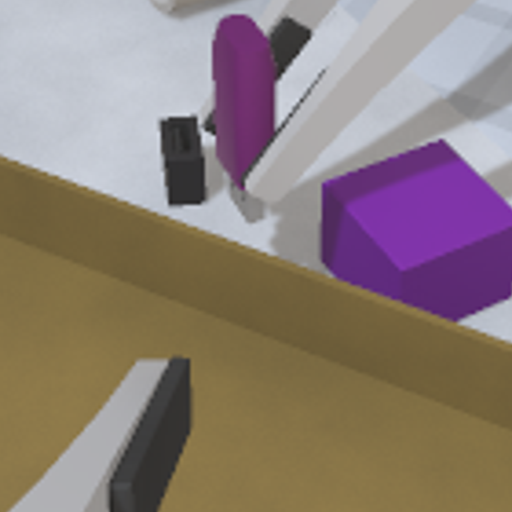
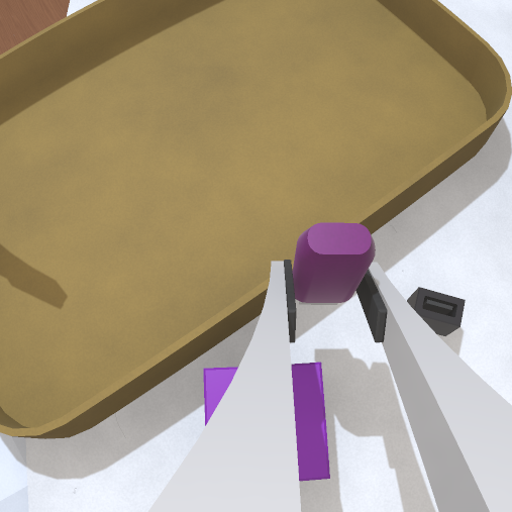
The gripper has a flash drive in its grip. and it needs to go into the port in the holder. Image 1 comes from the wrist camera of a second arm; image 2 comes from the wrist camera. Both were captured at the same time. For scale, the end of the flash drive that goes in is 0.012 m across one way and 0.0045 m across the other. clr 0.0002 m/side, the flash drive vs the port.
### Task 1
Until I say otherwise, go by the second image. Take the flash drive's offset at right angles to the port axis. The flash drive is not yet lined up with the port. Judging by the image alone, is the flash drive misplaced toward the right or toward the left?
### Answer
Toward the left
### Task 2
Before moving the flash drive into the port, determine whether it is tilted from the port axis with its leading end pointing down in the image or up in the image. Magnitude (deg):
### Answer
0°
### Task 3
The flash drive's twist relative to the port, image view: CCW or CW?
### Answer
CCW
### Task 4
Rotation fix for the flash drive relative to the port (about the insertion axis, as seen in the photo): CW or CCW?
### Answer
CW
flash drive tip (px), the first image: [246, 206]
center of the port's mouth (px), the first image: [181, 136]
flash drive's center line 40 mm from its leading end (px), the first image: [244, 68]
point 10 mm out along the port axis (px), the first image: [179, 106]
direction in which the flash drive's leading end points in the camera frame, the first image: [-0.07, 0.72, 0.69]
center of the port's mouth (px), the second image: [440, 306]
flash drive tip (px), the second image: [318, 298]
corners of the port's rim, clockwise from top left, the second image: [424, 295], [457, 304], [455, 317], [422, 308]
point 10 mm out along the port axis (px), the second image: [449, 298]
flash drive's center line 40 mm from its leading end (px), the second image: [334, 252]
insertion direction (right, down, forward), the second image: [0.00, 0.41, 0.91]
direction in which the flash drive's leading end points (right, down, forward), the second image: [0.00, 0.41, 0.91]
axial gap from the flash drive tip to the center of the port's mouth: 10.5 mm
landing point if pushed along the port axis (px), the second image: [315, 306]
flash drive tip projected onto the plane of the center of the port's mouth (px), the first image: [247, 239]
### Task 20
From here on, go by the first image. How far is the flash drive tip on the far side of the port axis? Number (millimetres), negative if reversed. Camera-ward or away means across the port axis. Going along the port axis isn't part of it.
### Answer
-40.4
